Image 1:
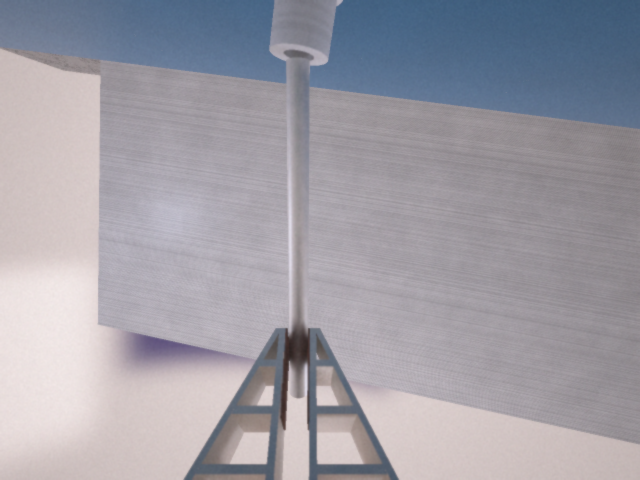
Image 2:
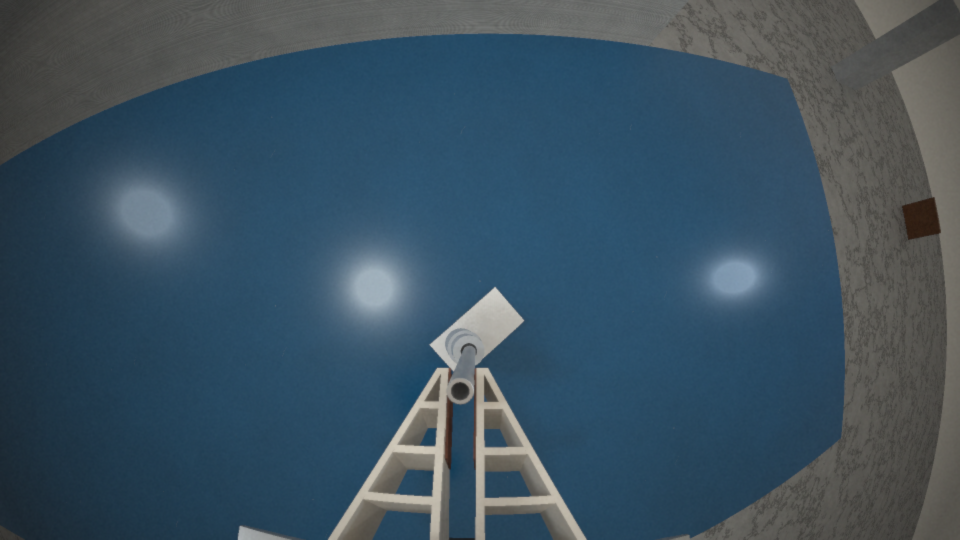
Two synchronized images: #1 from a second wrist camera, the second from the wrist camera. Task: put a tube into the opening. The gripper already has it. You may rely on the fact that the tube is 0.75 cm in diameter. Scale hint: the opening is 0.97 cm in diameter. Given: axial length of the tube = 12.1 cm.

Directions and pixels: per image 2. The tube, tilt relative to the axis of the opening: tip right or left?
Right

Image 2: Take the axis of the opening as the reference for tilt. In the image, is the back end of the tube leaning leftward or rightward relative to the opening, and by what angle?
Leftward, 8.1°
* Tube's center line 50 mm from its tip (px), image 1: (298, 217)

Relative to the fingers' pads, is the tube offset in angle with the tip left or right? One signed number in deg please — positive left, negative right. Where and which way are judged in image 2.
0.5

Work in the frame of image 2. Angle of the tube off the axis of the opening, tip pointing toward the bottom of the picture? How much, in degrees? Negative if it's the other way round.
1.4
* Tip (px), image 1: (297, 60)
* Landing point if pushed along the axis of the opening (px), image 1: (298, 55)
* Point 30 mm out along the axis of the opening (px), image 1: (286, 152)
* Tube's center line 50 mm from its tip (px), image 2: (467, 361)
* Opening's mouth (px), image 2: (468, 351)
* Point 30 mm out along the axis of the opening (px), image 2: (475, 357)
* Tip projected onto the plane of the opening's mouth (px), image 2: (469, 351)
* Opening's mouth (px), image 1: (298, 55)
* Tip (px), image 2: (469, 352)

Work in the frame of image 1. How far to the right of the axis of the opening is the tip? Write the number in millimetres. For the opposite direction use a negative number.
-0.1
